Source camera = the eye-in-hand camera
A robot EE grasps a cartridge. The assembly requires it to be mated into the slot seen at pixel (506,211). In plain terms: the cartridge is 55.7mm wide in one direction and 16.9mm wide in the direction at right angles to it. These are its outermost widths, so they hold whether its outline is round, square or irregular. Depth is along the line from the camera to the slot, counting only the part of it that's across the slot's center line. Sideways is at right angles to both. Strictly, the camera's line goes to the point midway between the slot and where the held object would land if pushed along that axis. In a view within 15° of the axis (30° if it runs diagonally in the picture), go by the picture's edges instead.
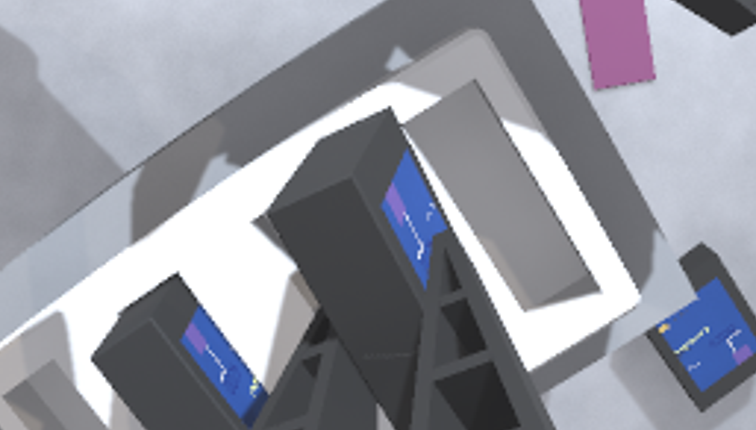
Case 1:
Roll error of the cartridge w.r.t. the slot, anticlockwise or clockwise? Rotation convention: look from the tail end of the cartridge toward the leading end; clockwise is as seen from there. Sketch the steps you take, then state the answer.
Across its leading end, its midline runs from (382, 250) to (448, 222)
Matched to the slot, that would run from (384, 253) to (446, 219)
So it's rolled about 6° clockwise
=> clockwise
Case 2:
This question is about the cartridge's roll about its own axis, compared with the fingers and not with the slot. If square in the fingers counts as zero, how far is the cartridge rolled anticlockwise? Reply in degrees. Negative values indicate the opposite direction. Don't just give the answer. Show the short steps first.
Across its leading end, its midline runs from (382, 250) to (448, 222)
Square in the fingers, that would run from (382, 250) to (448, 222)
So it's rolled about 0°
=> 0
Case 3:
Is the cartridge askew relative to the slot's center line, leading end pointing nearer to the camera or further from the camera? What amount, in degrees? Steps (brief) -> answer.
Leading end at (415, 236)
30 mm back along its center line: (394, 303)
If it were straight, that would be at (423, 279)
The difference has a component of 12.0 px further from the camera
At about 5.26 px/mm, that's 12.0 / 5.26 = 2.3 mm
Its tail end leans asin(2.3 / 30) = 4° that way, so its leading end points nearer to the camera
=> nearer, 4°
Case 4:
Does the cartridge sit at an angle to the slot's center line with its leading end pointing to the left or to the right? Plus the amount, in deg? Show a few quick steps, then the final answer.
Leading end at (415, 236)
30 mm back along its center line: (394, 303)
If it were straight, that would be at (423, 279)
The difference has a component of 36.2 px to the left
At about 5.5 px/mm, that's 36.2 / 5.5 = 6.6 mm
Its tail end leans asin(6.6 / 30) = 13° that way, so its leading end points to the right
=> right, 13°
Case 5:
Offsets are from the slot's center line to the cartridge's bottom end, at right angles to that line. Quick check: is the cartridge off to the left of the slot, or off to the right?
It's off to the left.
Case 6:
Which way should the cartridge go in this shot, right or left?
It should go right.
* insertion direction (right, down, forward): [-0.15, -0.30, 0.94]
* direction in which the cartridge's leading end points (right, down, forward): [0.03, -0.44, 0.90]
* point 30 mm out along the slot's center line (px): (529, 248)
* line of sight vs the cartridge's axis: 25°
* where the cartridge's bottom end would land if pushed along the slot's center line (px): (413, 229)
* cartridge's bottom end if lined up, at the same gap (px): (510, 218)
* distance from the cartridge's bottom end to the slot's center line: 20.7 mm
